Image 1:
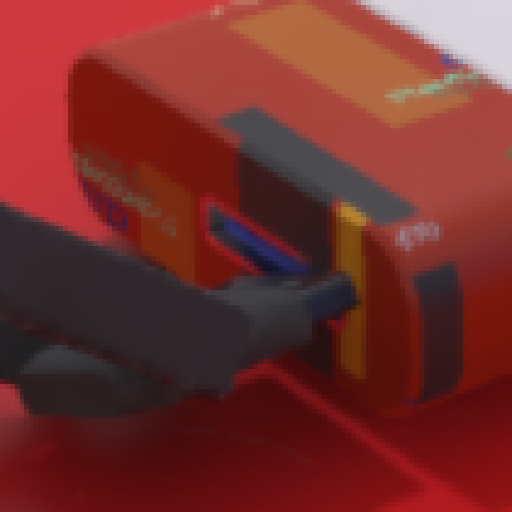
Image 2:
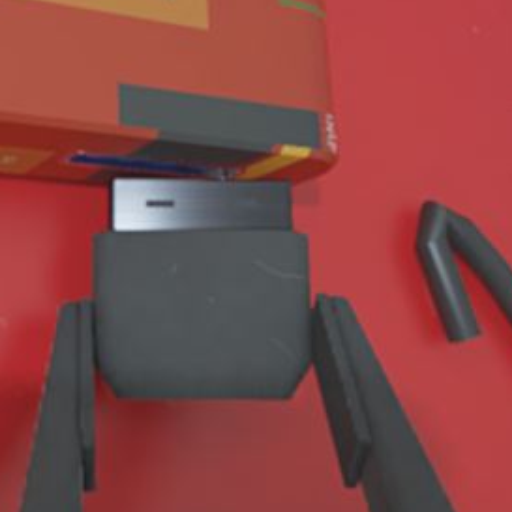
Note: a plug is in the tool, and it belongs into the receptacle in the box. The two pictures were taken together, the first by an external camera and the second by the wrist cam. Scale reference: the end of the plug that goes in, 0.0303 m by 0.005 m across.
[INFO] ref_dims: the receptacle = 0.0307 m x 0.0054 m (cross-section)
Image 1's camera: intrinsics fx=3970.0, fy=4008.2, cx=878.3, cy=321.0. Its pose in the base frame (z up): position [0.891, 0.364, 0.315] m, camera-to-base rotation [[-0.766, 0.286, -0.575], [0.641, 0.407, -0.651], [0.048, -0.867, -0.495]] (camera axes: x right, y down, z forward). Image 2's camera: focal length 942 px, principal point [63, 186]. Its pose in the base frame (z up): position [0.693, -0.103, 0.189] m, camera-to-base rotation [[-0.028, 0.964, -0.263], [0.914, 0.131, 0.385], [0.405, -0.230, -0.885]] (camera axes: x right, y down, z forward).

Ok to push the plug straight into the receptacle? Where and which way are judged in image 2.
No. Tilt the plug's tail end 3.6° closer to the camera, pivoting on its leading end. Twist it 25.5° clockwise, as seen from its tail end. Move the plug 7 mm left and 4 mm closer to the camera. Then guide it straight in.
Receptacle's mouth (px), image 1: [273, 261]
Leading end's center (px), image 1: [297, 291]
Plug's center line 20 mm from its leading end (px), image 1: [169, 348]
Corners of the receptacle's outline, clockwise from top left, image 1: [205, 199], [341, 289], [342, 325], [207, 235]
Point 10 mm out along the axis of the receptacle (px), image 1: [209, 284]
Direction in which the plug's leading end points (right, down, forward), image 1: [0.73, -0.37, 0.57]
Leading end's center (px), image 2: [198, 182]
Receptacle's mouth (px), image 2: [155, 166]
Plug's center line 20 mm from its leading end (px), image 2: [201, 302]
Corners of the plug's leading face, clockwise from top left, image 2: [107, 179], [293, 179], [286, 184], [107, 184]
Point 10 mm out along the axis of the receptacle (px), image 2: [158, 226]
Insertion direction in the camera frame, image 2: [-0.02, -0.97, 0.24]
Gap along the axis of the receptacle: 2 mm
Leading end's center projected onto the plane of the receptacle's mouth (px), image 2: [197, 171]
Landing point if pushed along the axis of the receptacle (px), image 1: [309, 286]
